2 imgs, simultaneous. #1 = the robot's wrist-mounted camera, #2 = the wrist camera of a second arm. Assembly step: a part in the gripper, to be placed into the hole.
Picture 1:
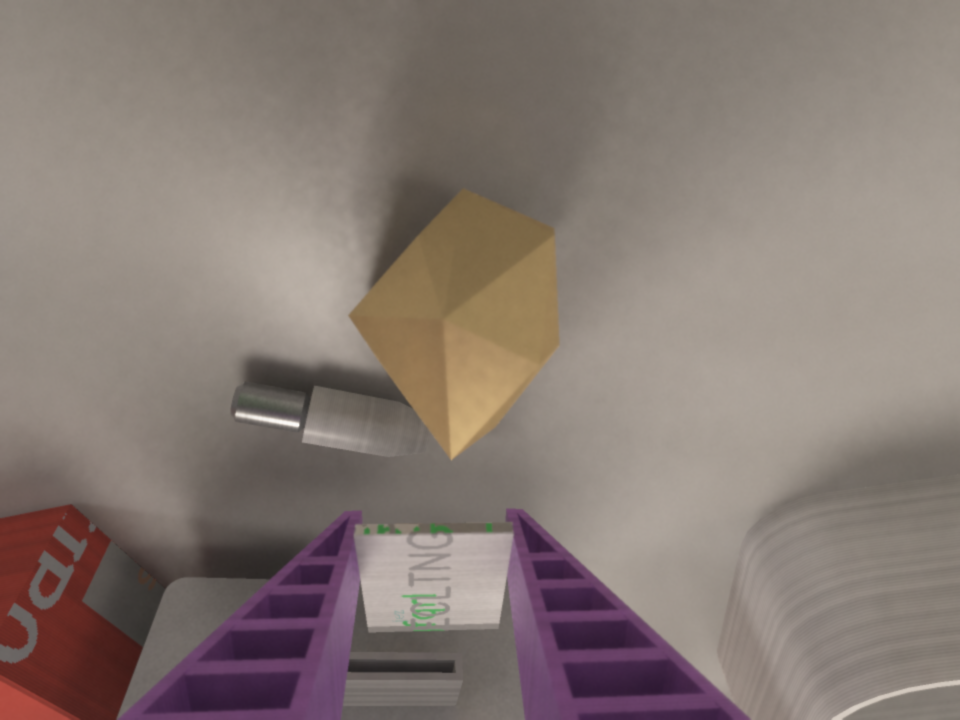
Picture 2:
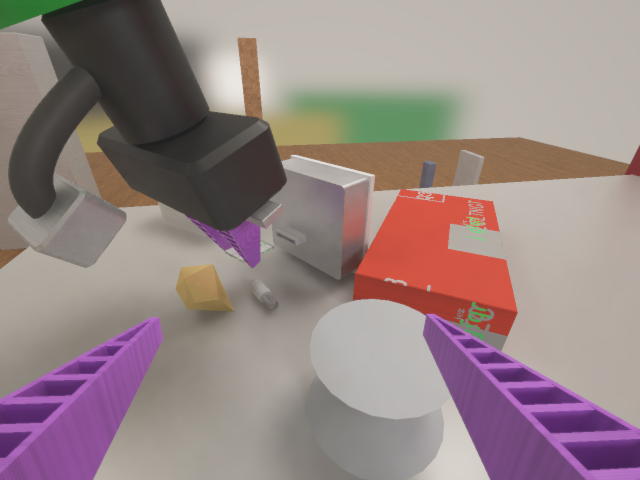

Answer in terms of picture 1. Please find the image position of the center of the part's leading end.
(434, 625)

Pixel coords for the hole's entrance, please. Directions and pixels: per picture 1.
(396, 665)

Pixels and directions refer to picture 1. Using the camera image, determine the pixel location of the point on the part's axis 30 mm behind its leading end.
(434, 535)

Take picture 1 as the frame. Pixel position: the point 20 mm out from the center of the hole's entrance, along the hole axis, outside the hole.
(402, 617)

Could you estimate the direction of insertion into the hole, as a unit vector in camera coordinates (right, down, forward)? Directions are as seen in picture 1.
[-0.14, 0.77, 0.63]

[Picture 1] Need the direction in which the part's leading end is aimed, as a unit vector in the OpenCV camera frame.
[-0.05, 0.75, 0.66]

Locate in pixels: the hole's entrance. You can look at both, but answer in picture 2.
(285, 237)

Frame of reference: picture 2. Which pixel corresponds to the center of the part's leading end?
(264, 242)

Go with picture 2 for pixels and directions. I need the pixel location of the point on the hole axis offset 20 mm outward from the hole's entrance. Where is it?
(267, 246)

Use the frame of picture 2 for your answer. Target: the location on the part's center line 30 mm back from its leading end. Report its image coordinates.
(236, 256)

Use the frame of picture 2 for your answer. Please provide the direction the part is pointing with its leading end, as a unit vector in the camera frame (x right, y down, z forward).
[0.62, -0.35, 0.70]

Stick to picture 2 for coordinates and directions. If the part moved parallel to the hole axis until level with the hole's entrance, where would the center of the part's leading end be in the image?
(280, 235)

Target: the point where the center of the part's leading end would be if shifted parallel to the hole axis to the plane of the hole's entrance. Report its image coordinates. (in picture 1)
(425, 667)

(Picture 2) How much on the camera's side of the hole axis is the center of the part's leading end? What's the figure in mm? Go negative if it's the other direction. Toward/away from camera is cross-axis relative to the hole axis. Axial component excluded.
-4.9

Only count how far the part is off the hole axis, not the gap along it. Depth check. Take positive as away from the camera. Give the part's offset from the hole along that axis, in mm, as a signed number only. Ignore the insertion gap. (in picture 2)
+4.9

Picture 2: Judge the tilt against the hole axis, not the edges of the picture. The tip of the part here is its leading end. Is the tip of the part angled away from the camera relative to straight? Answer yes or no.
yes

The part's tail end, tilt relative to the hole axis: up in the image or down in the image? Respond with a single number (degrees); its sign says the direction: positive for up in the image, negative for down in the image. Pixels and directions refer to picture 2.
-2

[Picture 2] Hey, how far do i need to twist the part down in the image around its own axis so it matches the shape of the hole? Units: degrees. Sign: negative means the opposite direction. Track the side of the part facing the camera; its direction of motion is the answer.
0

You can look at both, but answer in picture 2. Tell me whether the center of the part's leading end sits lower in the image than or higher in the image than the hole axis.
Higher

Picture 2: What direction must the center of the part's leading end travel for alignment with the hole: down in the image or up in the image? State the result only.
Down

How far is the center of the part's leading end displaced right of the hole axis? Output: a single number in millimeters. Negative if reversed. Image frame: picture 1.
6.1

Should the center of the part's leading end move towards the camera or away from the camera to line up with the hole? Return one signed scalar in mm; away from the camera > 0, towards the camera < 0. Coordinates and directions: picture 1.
-0.5
